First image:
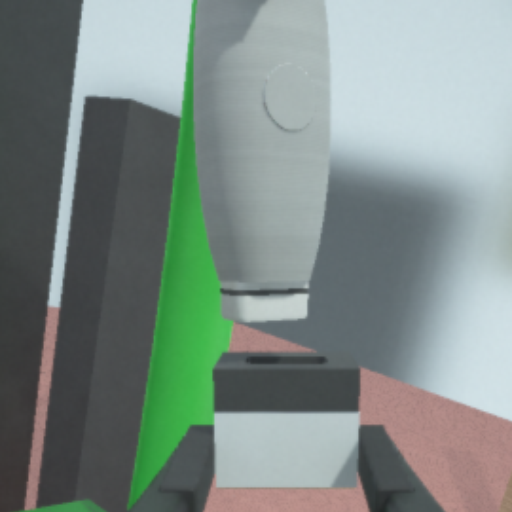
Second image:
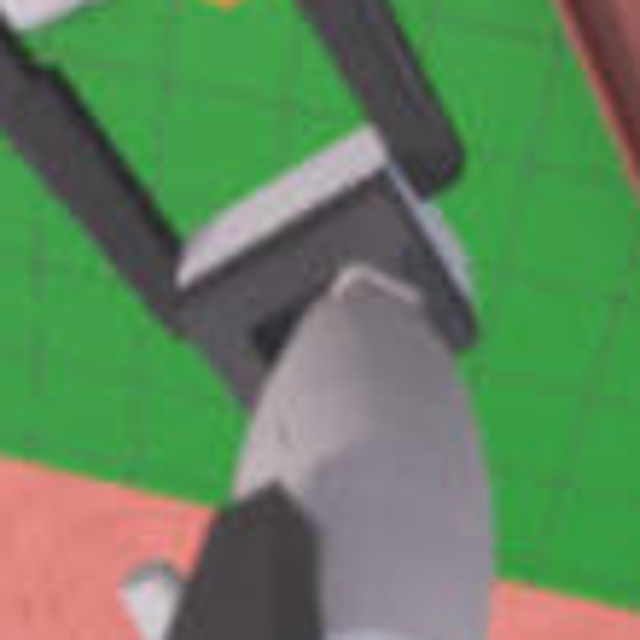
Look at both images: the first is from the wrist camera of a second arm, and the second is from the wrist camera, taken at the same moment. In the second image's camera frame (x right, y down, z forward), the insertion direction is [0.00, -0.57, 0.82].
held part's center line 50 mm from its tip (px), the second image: (358, 605)
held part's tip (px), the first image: (264, 318)
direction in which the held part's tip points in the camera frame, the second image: [0.00, -0.57, 0.82]
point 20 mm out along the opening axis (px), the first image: (286, 258)
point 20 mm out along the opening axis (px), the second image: (326, 415)

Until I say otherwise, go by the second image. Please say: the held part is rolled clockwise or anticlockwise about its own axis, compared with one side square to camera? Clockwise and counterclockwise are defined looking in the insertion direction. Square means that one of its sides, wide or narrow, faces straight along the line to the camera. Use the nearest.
clockwise

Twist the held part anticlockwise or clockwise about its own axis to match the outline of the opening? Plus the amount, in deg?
clockwise, 30.2 degrees

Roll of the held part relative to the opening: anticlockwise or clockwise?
anticlockwise

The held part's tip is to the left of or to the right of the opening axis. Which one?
right
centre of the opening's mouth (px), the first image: (286, 359)
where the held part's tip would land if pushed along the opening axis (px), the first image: (265, 360)
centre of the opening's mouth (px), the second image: (327, 329)
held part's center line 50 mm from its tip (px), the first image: (262, 35)
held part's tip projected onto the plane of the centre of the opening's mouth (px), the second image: (353, 301)
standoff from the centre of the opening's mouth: 9 mm

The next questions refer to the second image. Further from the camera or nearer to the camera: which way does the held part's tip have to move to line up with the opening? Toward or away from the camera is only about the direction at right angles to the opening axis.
further
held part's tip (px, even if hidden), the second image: (354, 335)

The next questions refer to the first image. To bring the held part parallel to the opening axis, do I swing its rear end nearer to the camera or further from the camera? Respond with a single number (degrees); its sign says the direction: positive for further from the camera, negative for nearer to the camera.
0.0

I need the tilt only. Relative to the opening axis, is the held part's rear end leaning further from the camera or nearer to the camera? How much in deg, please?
0.0 degrees
